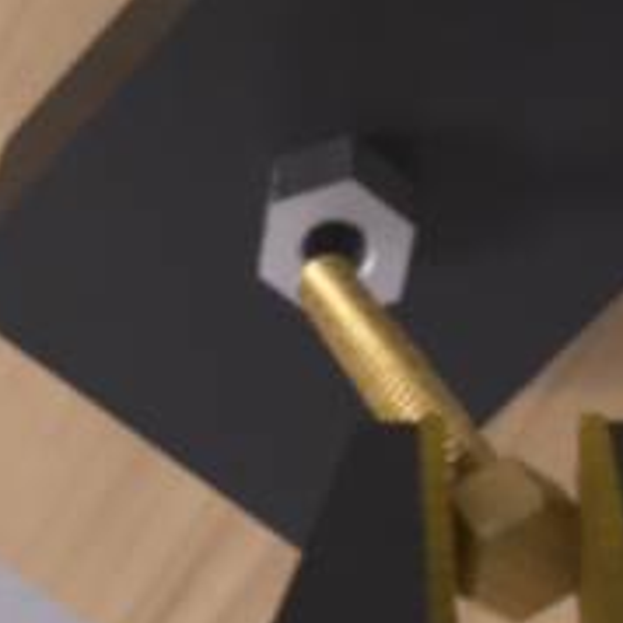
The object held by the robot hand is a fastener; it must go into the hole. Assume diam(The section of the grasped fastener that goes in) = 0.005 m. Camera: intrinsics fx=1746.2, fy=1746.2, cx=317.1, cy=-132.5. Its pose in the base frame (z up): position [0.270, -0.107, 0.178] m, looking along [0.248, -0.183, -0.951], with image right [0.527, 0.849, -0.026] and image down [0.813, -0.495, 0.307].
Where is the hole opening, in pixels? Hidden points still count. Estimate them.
[336, 252]
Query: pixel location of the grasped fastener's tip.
[324, 282]
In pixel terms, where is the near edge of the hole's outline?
[337, 222]
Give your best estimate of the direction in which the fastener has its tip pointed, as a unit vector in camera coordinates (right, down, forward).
[-0.32, -0.23, 0.92]
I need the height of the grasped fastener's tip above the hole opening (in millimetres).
4.9
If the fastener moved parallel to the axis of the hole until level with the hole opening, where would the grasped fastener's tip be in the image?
[325, 249]
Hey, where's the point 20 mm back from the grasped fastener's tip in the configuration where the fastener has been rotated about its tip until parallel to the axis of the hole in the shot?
[317, 440]
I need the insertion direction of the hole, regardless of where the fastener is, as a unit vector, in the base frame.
[0.00, 0.00, -1.00]
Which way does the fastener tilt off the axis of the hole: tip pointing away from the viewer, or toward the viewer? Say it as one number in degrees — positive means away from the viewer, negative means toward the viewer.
4
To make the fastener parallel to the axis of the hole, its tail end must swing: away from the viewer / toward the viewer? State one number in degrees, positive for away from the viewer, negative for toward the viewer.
4
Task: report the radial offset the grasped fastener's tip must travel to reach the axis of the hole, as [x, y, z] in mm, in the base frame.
[0.6, 0.6, 0.0]
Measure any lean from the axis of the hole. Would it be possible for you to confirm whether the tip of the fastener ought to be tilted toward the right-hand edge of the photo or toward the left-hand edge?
It ought to be tilted toward the right-hand edge.
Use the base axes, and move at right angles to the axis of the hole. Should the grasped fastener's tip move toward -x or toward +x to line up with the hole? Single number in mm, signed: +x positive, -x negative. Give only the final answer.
0.6
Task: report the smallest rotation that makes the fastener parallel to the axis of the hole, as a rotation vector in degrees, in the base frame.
[19, -8, 0]
